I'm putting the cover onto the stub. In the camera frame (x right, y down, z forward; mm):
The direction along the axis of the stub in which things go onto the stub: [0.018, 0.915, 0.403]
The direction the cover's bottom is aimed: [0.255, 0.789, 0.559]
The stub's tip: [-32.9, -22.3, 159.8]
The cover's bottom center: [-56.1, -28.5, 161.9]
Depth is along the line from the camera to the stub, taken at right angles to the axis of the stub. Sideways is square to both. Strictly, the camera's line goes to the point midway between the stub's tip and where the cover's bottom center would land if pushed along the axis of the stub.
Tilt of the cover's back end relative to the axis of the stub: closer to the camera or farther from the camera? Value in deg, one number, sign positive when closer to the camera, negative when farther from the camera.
7
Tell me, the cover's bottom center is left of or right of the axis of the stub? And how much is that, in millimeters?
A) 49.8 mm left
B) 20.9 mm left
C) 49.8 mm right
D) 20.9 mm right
B
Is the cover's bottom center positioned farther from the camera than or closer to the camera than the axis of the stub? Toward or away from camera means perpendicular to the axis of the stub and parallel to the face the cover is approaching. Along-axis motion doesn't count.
farther
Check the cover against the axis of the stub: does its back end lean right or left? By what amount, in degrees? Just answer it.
16° left
